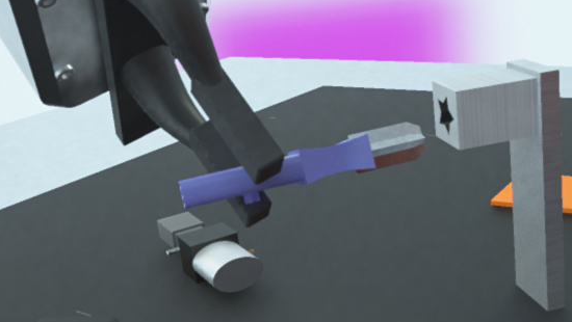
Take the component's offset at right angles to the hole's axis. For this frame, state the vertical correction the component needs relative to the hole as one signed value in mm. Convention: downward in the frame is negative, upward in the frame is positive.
+5.1 mm

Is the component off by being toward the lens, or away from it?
Toward the lens, 10.3 mm.

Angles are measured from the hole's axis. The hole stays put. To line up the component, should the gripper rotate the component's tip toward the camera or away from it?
Rotate the tip 2° away from the camera.

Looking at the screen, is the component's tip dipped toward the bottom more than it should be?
No

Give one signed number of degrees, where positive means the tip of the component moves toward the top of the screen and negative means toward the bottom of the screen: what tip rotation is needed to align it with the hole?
-3

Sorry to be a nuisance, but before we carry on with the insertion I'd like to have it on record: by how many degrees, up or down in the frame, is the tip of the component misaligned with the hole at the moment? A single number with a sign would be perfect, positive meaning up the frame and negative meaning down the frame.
+3°
